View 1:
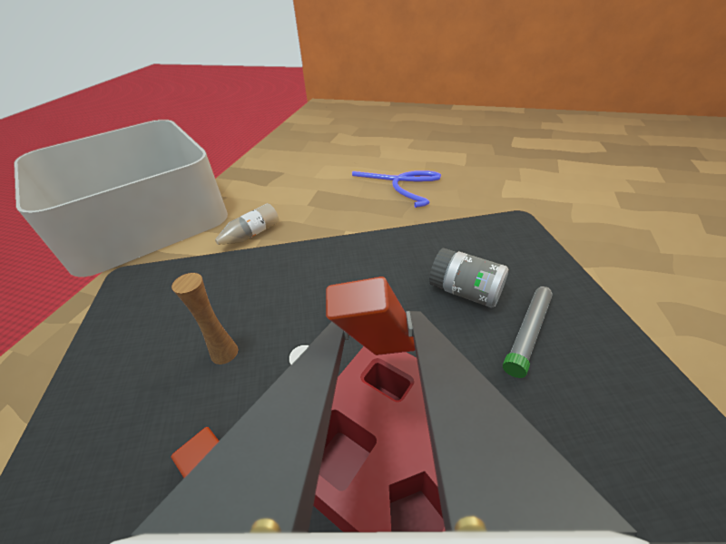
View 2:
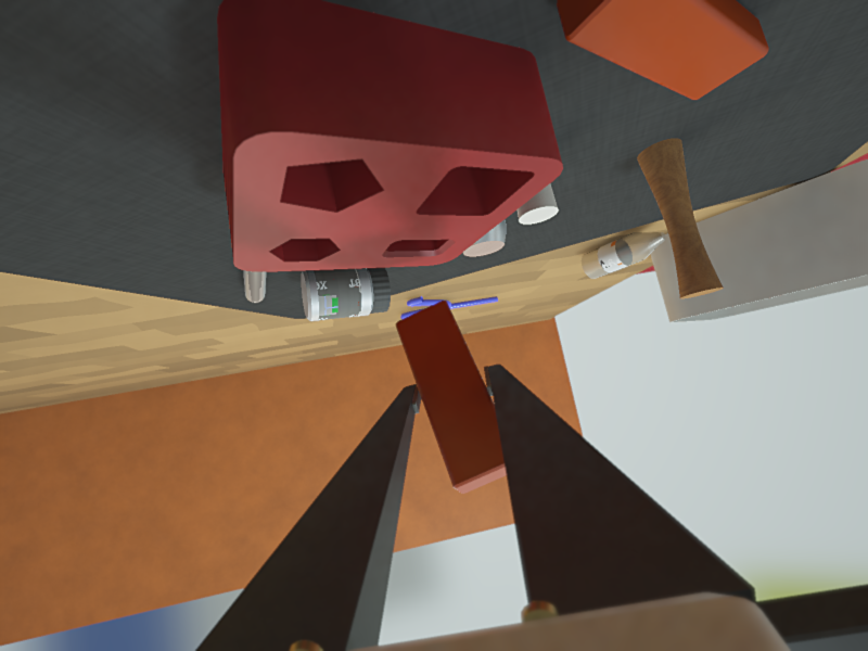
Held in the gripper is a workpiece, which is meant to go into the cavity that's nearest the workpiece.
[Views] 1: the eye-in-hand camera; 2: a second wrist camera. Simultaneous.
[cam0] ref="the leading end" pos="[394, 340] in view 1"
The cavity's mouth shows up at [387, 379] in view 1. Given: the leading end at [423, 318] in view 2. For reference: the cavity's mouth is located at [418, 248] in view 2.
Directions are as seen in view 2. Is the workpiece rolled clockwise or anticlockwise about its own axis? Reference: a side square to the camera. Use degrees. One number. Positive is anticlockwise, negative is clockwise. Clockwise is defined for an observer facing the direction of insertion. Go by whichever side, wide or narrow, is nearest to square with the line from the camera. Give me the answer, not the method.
4.7

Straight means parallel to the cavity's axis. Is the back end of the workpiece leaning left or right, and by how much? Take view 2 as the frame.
Right, 9.8°

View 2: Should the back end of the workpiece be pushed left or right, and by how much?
Left, 9.8°

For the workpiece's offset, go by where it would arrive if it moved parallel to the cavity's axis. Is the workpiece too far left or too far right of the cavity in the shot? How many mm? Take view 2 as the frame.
Left, 3.3 mm

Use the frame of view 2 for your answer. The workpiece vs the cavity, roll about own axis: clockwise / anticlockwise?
Anticlockwise

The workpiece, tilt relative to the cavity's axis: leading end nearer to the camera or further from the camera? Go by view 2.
Further

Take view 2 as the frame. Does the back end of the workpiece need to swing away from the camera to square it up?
Yes

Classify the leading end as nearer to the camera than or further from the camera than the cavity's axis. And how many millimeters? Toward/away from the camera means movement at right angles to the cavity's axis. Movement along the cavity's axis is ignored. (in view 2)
6.7 mm further
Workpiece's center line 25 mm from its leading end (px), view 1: [383, 329]
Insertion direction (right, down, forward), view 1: [0.05, 0.74, 0.68]
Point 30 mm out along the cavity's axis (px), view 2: [431, 316]
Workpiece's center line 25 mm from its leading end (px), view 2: [443, 365]
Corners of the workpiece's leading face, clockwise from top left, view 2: [395, 322], [443, 299], [450, 314], [405, 335]
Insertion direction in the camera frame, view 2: [-0.18, -0.97, 0.16]
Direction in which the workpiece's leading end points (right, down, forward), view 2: [-0.33, -0.77, 0.54]
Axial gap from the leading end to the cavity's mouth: 28.9 mm
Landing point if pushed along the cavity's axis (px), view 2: [412, 255]
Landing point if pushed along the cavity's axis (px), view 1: [393, 369]
